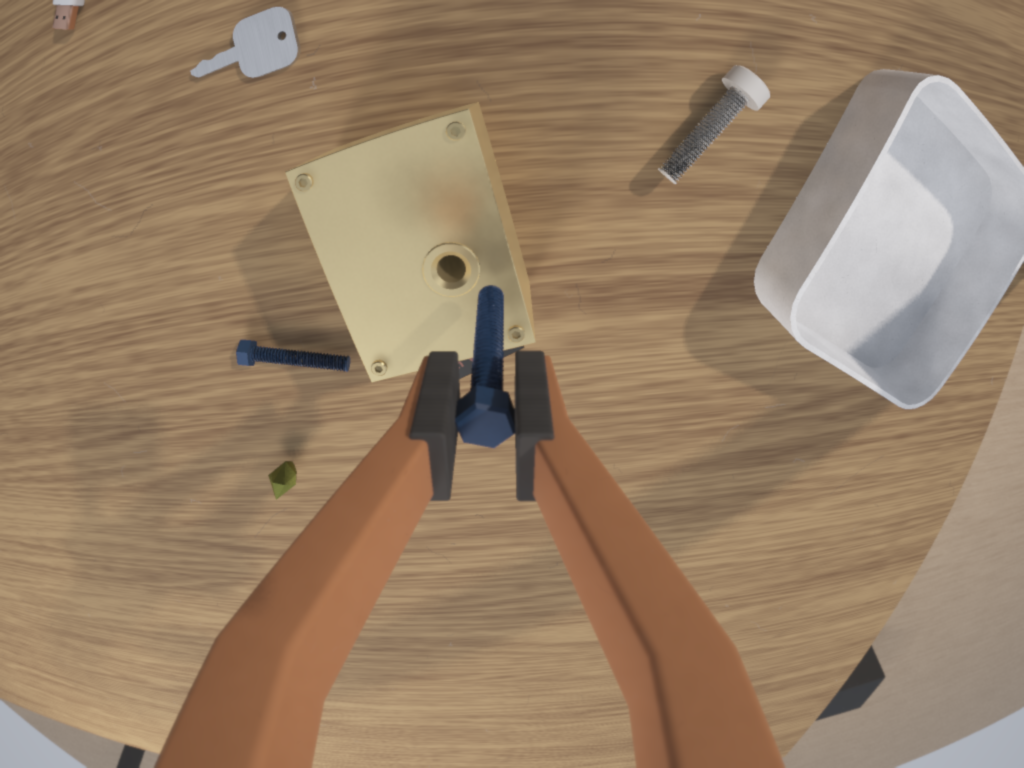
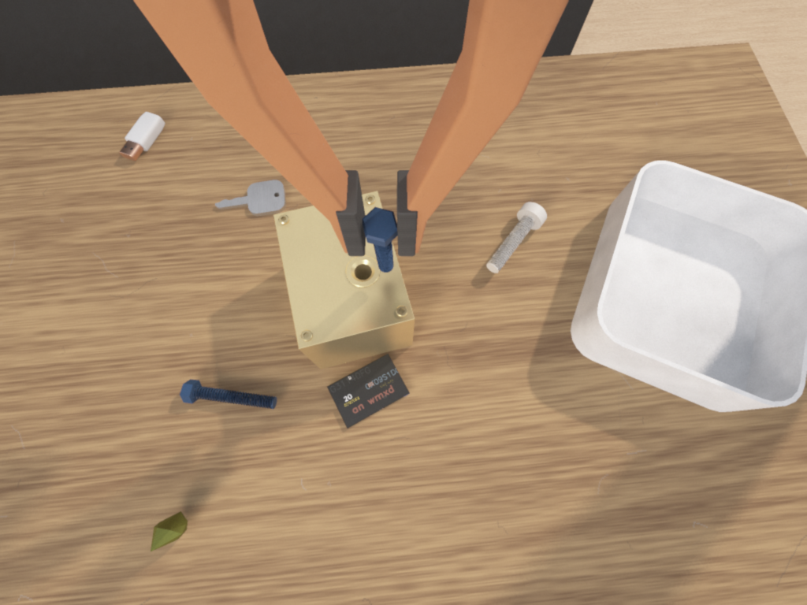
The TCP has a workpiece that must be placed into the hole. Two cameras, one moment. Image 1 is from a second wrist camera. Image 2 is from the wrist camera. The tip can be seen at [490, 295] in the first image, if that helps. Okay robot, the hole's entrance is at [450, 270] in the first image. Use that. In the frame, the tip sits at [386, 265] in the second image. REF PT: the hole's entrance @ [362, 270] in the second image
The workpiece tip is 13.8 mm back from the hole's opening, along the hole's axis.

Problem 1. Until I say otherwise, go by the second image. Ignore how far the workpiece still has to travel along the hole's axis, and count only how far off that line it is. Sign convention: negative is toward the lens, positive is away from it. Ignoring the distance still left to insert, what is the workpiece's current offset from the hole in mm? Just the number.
-5
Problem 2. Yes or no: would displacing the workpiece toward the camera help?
No
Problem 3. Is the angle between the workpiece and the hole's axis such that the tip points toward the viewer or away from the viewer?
away
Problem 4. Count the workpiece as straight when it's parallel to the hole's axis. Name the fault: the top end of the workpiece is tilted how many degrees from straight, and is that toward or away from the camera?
8 degrees toward the camera
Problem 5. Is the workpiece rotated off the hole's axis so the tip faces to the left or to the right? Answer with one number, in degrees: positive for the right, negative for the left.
1
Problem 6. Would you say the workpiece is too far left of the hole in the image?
No
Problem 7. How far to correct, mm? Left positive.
12 mm
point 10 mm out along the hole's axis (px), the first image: [447, 281]
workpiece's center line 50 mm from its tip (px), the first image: [486, 409]
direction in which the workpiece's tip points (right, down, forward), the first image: [0.00, -0.65, 0.76]
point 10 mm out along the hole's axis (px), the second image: [360, 262]
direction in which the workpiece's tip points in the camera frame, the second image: [0.00, 0.18, 0.98]
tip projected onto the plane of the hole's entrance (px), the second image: [387, 276]
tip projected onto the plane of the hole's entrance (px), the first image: [492, 279]
